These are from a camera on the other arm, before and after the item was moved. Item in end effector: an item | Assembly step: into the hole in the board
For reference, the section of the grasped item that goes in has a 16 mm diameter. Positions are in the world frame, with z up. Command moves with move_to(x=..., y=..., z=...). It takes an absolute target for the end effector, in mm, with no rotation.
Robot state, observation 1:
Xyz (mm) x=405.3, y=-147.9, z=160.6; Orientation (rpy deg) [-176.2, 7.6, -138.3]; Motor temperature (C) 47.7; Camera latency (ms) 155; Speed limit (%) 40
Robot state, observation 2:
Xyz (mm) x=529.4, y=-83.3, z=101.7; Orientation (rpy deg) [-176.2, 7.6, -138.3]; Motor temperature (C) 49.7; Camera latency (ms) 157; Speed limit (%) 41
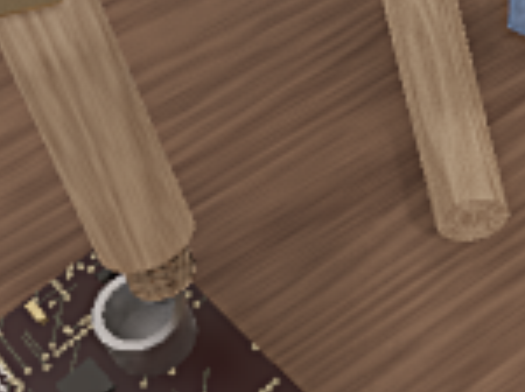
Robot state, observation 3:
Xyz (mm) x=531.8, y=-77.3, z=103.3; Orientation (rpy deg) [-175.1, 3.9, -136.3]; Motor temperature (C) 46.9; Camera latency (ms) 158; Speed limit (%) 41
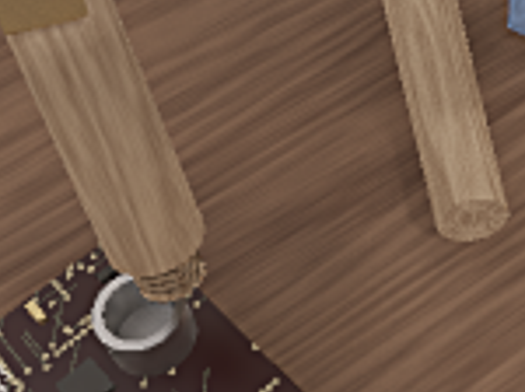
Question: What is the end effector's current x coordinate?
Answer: 531.8
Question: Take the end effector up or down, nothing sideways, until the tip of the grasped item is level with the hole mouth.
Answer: move_to(x=531.8, y=-77.3, z=96.4)
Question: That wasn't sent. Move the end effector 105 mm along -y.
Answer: move_to(x=531.8, y=-182.3, z=103.3)
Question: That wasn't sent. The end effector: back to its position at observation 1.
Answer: move_to(x=405.3, y=-147.9, z=160.6)
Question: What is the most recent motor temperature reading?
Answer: 46.9 C
